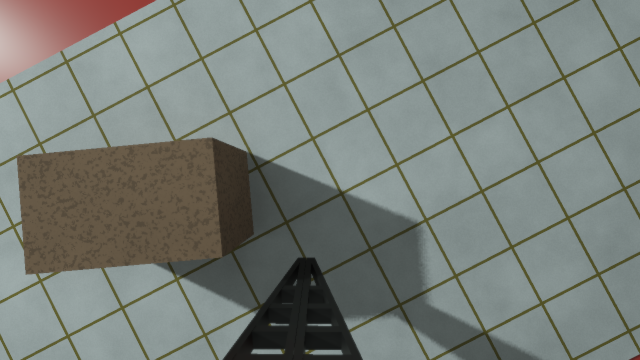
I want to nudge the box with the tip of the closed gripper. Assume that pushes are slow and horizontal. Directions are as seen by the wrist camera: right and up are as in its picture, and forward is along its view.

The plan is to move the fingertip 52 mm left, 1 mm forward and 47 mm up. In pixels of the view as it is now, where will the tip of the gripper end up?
(215, 179)

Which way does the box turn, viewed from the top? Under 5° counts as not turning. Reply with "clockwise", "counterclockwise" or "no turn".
counterclockwise

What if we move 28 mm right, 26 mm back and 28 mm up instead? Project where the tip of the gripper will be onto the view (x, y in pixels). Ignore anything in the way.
(363, 220)

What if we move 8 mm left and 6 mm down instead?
(291, 273)
